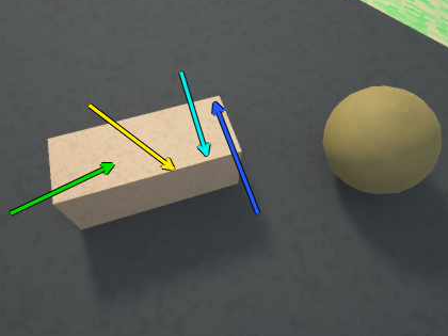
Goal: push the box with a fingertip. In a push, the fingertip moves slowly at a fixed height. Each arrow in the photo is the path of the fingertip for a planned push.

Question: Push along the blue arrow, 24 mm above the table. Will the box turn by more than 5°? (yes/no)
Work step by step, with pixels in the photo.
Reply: The push goes from [257, 212] to [215, 103].
In the photo, it goes mostly up.
The center of mass is at [150, 162].
The push's line passes right of the center of mass.
Pushing up, right of the center of mass, turns it counterclockwise.
Answer: yes
